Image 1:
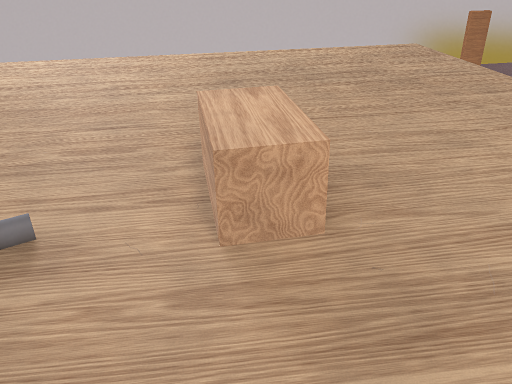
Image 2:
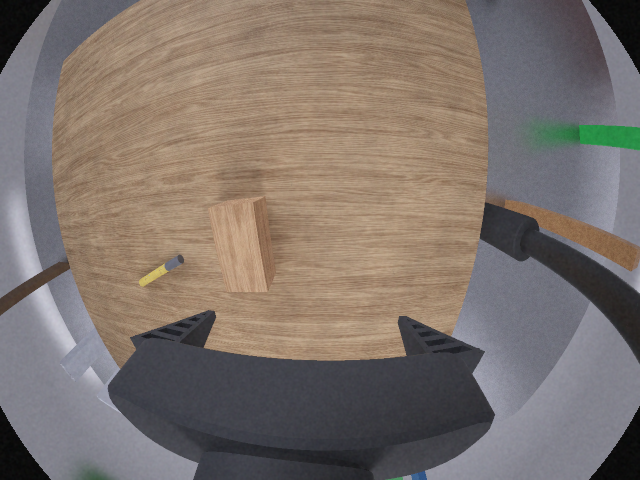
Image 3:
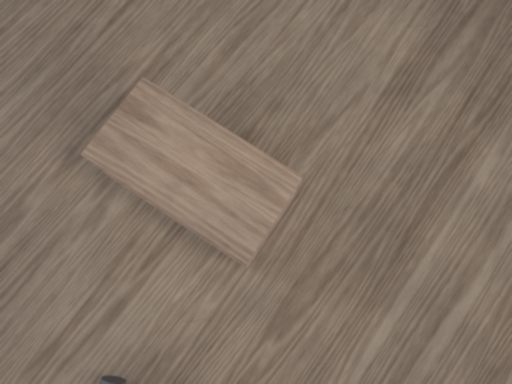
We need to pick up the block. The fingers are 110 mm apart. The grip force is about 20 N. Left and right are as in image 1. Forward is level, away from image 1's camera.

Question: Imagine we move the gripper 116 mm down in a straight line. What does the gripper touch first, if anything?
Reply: Nothing
